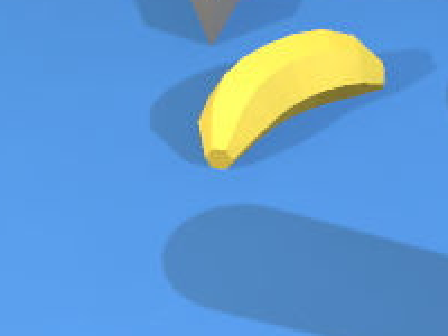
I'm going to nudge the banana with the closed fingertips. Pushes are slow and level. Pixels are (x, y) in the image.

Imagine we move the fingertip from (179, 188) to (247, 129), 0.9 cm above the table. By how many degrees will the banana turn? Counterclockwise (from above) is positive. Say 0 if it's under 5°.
0
